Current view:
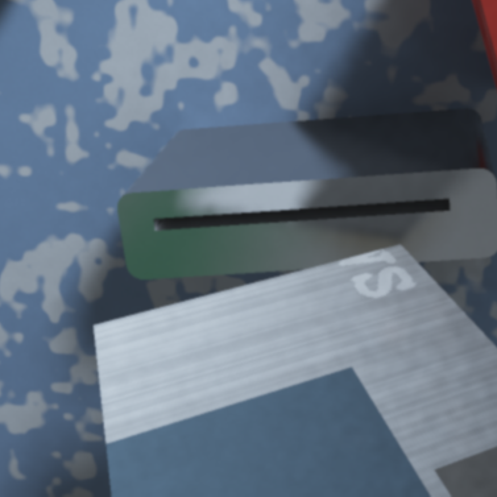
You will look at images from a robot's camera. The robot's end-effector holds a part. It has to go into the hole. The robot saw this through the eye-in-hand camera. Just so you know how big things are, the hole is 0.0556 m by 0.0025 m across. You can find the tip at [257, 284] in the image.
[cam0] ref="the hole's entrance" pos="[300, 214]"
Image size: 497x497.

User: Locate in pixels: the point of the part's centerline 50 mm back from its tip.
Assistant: [355, 479]

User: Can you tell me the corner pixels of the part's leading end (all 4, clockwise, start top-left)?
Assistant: [102, 322], [393, 245], [393, 250], [103, 327]

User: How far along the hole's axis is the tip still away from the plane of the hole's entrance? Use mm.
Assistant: 12.5 mm

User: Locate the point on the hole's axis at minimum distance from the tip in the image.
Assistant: [290, 246]

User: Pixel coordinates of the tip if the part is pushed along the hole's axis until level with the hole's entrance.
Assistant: [269, 250]

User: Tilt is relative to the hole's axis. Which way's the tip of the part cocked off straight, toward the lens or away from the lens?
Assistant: Away

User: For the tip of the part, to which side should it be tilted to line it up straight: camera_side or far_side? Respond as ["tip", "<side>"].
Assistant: ["tip", "camera_side"]

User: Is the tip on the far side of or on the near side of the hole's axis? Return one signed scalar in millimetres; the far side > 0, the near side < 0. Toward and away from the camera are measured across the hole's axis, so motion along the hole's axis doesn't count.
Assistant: 8.8

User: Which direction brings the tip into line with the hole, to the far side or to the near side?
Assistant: Near side

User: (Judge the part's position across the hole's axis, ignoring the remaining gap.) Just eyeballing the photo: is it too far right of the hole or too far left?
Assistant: It's too far left.

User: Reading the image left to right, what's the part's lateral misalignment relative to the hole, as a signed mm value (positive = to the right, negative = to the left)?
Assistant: -3.3 mm
